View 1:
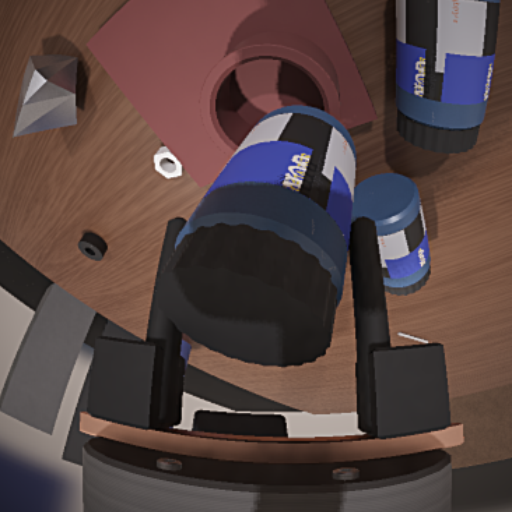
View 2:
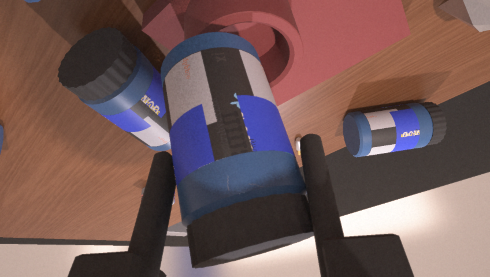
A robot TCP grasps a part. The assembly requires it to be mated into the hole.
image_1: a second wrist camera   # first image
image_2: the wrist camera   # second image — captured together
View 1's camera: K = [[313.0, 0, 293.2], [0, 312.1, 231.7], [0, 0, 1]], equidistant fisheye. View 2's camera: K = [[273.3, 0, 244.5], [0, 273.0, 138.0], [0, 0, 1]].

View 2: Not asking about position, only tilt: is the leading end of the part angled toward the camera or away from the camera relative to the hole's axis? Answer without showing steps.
toward
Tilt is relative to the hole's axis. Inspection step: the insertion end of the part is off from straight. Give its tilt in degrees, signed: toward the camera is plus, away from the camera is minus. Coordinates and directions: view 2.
3.0°
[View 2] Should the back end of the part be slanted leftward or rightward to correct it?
It should be slanted leftward.
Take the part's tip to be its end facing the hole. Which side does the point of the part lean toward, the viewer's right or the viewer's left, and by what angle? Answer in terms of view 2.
The viewer's left, 6.5°
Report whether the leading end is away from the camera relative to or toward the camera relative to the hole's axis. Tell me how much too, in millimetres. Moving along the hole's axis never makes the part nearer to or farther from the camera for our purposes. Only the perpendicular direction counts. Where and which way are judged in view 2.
toward, 11.1 mm
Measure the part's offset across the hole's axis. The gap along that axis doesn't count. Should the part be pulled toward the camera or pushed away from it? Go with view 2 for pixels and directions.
pushed
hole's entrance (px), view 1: x=267, y=113
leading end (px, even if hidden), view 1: x=301, y=154
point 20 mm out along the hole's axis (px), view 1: x=258, y=136
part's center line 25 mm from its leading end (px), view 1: x=288, y=188
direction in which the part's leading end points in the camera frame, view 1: [0.20, -0.67, 0.71]
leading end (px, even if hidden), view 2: x=210, y=69
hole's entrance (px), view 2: x=245, y=64
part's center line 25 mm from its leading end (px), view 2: x=222, y=113
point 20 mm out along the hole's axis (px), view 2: x=250, y=94
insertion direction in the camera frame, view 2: [-0.13, -0.86, 0.50]
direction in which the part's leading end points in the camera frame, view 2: [-0.25, -0.86, 0.44]
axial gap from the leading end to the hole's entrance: 10.8 mm
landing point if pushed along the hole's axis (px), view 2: x=209, y=52
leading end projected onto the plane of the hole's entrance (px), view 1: x=303, y=141
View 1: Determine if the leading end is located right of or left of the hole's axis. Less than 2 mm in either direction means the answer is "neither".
right
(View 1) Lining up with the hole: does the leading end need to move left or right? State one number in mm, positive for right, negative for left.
-17.9
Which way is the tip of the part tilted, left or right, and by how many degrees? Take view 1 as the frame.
Right, 6.7 degrees
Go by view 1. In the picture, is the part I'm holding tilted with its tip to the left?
No
